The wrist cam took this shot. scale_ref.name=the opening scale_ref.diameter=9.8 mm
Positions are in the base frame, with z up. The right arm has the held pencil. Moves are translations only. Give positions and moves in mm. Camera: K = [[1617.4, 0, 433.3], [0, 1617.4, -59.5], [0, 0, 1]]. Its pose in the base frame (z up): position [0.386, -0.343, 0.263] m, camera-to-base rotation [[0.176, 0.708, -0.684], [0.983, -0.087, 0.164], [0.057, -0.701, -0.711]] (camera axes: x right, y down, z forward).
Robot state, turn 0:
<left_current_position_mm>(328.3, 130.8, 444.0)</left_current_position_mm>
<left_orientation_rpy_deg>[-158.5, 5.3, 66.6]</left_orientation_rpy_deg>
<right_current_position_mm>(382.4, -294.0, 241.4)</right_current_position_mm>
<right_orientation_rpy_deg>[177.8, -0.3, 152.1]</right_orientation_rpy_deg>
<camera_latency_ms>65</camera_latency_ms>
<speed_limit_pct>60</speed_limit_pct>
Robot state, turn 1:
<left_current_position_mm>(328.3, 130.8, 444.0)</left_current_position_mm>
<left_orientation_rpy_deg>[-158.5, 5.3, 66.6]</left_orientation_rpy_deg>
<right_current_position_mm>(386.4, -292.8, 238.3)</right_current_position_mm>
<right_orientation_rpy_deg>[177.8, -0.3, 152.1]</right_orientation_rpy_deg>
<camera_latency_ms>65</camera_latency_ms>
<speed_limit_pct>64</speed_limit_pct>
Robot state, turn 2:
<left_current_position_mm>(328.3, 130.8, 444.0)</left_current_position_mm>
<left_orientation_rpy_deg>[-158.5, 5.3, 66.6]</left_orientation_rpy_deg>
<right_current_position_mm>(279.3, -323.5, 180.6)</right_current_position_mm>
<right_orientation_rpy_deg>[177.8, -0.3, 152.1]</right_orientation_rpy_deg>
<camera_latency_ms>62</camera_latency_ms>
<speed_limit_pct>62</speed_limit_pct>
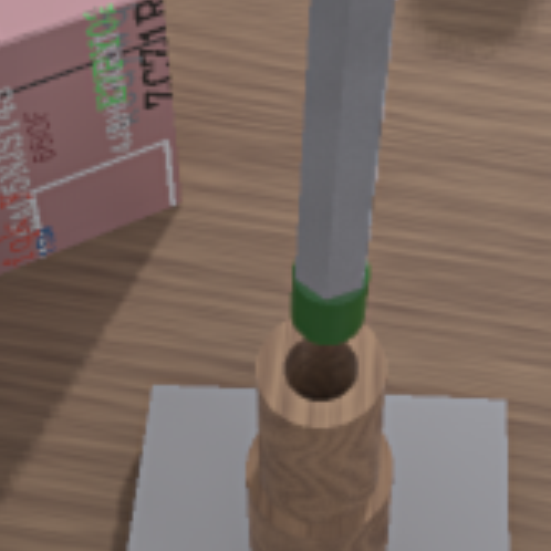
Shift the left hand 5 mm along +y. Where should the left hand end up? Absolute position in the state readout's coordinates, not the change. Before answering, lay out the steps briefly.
Now at (328.3, 130.8, 444.0)
Move by (0.0, 5.0, 0.0)
x: 328.3 + 0.0 = 328.3
y: 130.8 + 5.0 = 135.8
z: 444.0 + 0.0 = 444.0
=> (328.3, 135.8, 444.0)
